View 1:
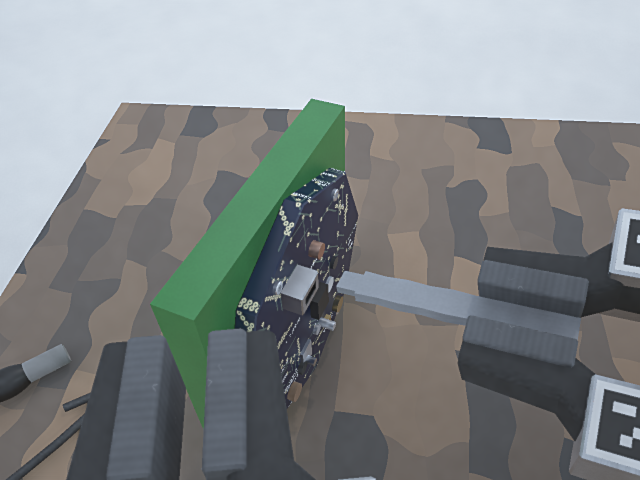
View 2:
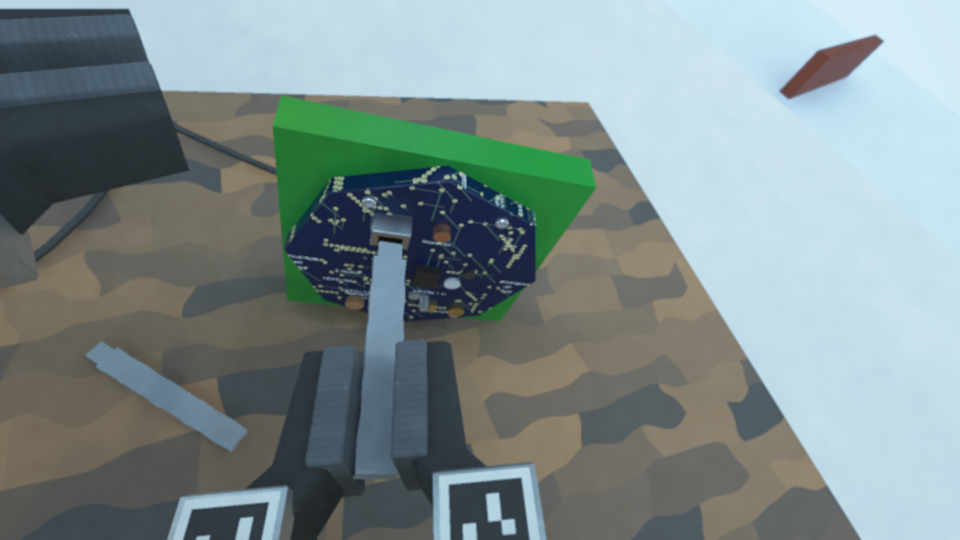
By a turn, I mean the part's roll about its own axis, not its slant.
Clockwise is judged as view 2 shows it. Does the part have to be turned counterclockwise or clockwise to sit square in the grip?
counterclockwise

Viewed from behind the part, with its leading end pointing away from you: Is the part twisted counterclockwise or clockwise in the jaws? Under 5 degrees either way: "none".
clockwise

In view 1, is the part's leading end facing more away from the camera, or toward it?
away

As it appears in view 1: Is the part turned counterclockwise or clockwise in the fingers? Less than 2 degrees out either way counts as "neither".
clockwise

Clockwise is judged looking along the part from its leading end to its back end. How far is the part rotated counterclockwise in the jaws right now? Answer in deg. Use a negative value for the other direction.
18

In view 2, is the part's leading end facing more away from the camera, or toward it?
away
